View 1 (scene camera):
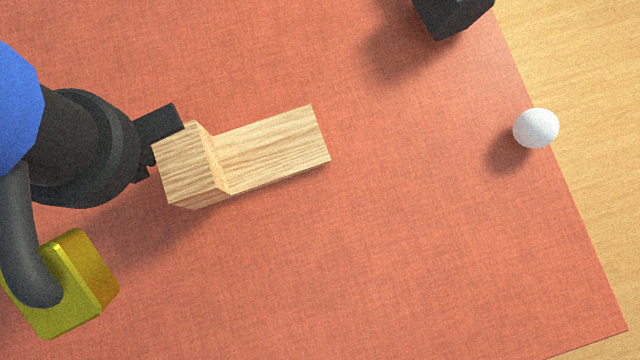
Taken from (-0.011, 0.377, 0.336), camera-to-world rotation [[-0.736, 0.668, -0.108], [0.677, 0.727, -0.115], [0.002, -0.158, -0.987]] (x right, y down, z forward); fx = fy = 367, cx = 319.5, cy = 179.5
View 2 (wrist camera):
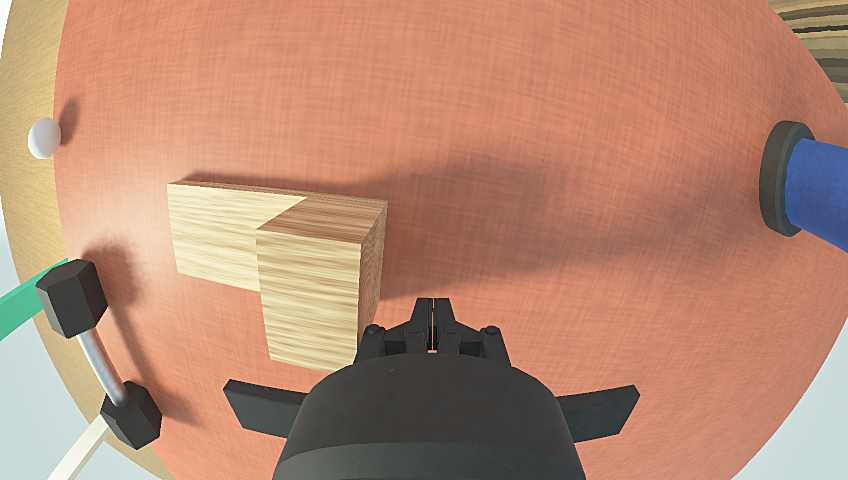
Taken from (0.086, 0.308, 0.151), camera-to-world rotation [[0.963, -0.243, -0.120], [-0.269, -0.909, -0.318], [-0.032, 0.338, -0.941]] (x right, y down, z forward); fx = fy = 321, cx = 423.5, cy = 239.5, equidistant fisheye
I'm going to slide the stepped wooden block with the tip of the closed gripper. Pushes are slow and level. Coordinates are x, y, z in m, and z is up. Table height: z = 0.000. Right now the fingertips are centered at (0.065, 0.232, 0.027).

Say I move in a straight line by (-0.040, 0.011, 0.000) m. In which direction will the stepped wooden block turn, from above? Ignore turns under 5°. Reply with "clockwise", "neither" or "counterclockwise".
clockwise
